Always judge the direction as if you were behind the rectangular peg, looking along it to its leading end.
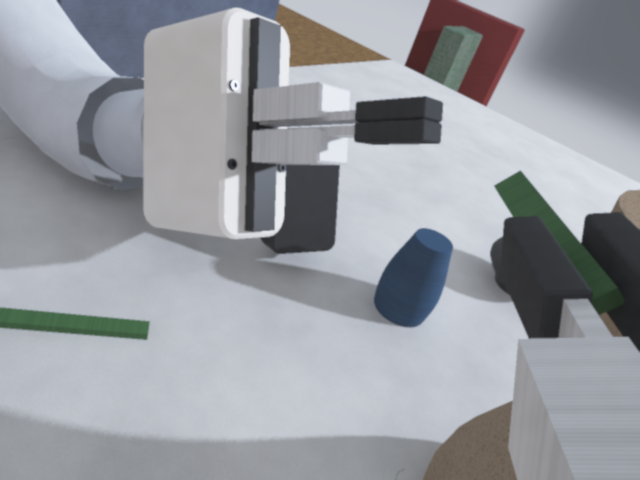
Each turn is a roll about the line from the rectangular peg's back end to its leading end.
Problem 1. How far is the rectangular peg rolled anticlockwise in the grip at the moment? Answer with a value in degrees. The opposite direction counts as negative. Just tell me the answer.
30
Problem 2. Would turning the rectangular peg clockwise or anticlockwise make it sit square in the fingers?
clockwise
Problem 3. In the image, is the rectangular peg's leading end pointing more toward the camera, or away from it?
away
